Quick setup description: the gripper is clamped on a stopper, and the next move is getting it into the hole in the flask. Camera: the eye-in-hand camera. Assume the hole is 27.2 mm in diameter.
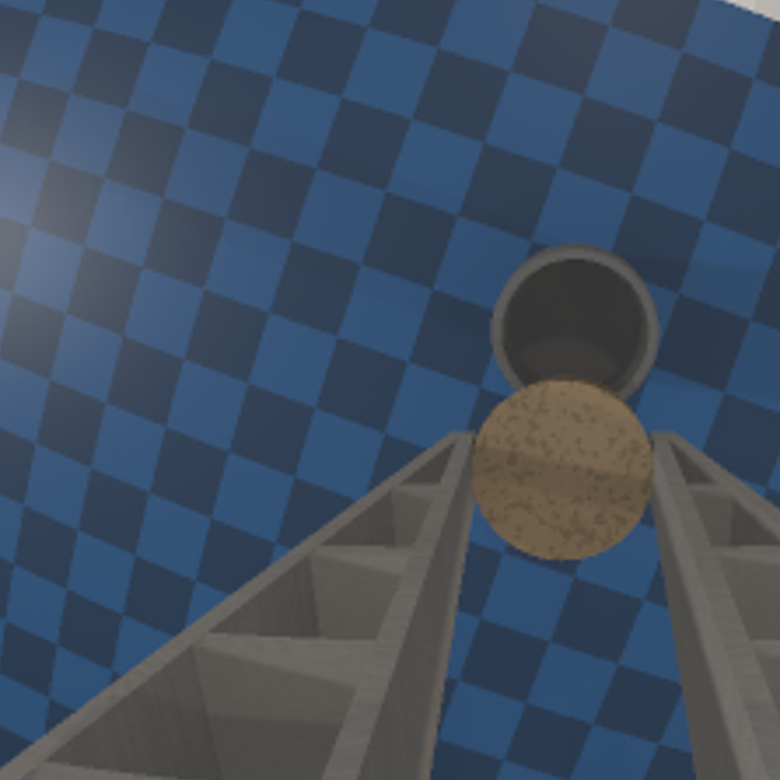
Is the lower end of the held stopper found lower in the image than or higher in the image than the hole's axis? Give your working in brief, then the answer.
Leading end at [571, 439], hole at [575, 332]
Gap along the axis ≈ 2.8 mm
Pushed straight in, it lands at [571, 437]
Its miss has a component of 104.9 px toward the bottom of the picture
Scale that way ≈ 5.37 px/mm
Offset = 104.9 / 5.37 = 19.5 mm
=> Lower
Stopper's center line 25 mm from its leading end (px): [563, 466]
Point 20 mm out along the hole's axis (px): [575, 340]
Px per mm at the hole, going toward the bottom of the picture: 5.4
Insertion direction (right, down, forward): [0.01, -0.13, 0.99]
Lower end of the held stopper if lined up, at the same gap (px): [575, 333]
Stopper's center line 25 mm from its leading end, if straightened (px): [570, 467]
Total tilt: 2°
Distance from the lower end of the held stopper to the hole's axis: 19.5 mm
